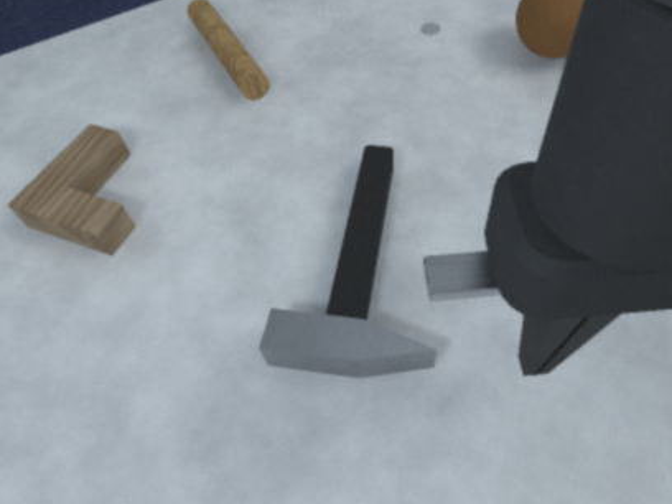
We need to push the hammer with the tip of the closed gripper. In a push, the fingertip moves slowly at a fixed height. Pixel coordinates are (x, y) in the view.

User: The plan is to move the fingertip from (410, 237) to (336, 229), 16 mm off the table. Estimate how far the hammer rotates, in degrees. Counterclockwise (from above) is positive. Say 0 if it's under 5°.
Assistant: 24
